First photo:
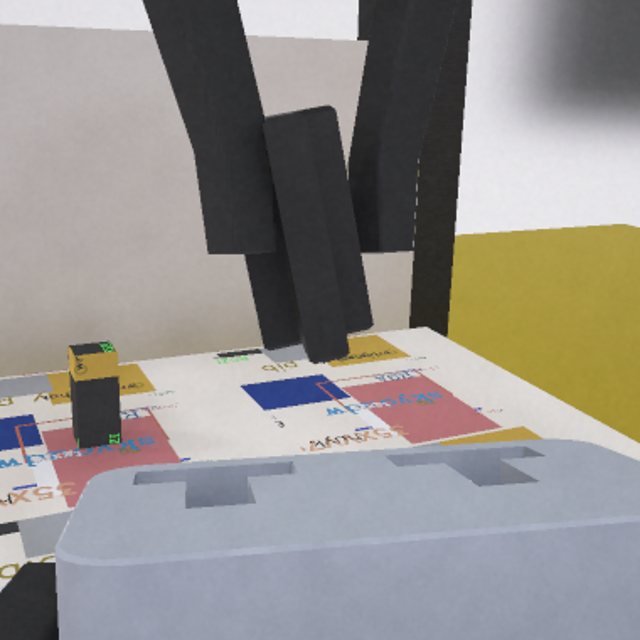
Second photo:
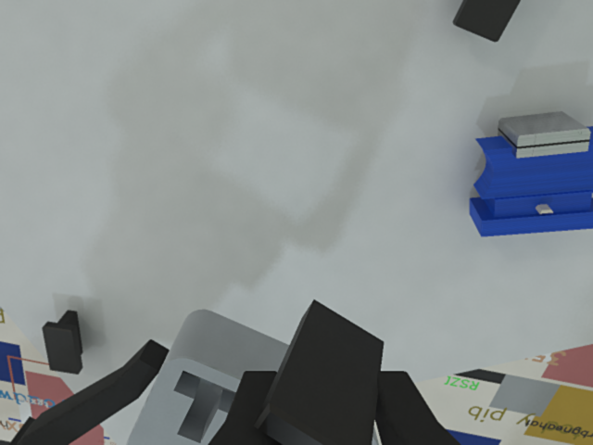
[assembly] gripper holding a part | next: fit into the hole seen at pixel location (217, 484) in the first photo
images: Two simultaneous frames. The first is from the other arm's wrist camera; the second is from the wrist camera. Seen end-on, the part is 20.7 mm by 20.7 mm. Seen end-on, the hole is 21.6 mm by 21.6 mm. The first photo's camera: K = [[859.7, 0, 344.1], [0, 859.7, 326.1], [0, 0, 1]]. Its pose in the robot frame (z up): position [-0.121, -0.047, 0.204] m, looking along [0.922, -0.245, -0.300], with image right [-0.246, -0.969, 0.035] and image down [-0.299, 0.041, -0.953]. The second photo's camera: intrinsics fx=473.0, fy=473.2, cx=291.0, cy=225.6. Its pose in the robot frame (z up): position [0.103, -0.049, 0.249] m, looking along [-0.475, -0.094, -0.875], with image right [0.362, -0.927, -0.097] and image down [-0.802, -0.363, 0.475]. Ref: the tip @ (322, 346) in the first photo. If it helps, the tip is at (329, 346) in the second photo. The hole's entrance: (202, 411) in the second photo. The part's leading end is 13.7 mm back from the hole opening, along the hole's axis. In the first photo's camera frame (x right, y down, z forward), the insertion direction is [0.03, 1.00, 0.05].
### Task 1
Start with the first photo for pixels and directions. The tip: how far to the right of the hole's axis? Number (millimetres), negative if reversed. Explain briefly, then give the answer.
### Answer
Tip at (322, 346), hole at (217, 484)
Gap along the axis ≈ 13.7 mm
Pushed straight in, it lands at (325, 421)
Its miss has a component of 105.8 px to the right
Scale that way ≈ 6.48 px/mm
Offset = 105.8 / 6.48 = 16.3 mm
Answer: 16.3
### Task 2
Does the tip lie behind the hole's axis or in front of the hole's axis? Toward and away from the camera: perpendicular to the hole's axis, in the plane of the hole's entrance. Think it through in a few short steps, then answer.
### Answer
The first photo: tip at (322, 346), hole at (217, 484)
The second photo: tip at (329, 346), hole at (202, 411)
Let g be the gap along the axis, d the offset away from the first photo's camera, and s the offset to the right in the first photo
s ≈ 16.3 mm
In the first photo it looks 23.4 mm out along the axis: 0.97 g + 0.23 d - 0.02 s = 23.4
In the second photo it looks -23.2 mm out along the axis: 0.61 g - 0.77 d + 0.21 s = -23.2
Solving: g = 13.7 mm, d = 45.4 mm
Answer: behind
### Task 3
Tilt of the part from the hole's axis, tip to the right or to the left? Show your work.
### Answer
Tip at (322, 346)
30 mm back along its center line: (291, 181)
If it were straight, that would be at (317, 179)
The difference has a component of 28.0 px to the left
At about 5.7 px/mm, that's 28.0 / 5.7 = 4.9 mm
Its rear end leans asin(4.9 / 30) = 9° that way, so its tip points to the right
Answer: right
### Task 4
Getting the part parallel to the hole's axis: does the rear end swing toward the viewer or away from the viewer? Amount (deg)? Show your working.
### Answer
If it were straight, the part would be seen about 86° from end-on
It's seen about 74° from end-on
Its rear end leans 86 - 74 = 12° toward the viewer, so its tip points away from the viewer
Answer: away, 12°
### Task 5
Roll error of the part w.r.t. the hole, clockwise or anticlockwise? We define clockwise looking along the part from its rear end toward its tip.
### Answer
clockwise
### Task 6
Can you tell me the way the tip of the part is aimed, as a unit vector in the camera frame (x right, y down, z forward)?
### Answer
[0.18, 0.95, 0.26]
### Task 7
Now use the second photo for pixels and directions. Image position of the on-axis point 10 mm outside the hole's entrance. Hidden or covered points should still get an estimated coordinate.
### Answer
(195, 433)
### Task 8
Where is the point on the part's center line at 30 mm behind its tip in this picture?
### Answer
(304, 427)
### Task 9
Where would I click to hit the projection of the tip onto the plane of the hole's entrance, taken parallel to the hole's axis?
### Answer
(326, 322)
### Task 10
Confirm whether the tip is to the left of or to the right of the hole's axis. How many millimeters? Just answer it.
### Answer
right, 34.1 mm
